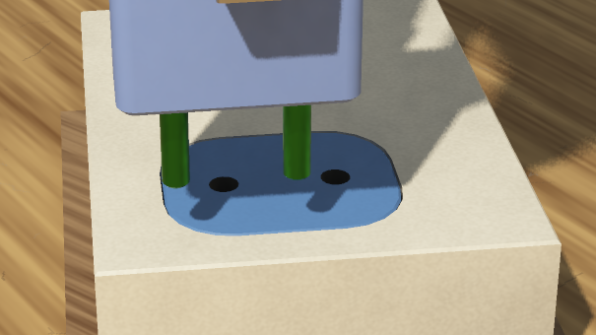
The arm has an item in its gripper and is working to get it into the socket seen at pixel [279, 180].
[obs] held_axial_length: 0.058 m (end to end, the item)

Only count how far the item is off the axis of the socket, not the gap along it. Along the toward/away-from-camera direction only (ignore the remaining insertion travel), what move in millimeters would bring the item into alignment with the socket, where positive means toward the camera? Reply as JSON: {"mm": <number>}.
{"mm": -18}
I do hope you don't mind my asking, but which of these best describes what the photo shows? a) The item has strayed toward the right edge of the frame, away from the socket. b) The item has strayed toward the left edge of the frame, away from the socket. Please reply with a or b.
b
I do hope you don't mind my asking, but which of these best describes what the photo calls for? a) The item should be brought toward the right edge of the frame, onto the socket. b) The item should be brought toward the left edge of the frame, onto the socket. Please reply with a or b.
a
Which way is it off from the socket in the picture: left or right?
Left
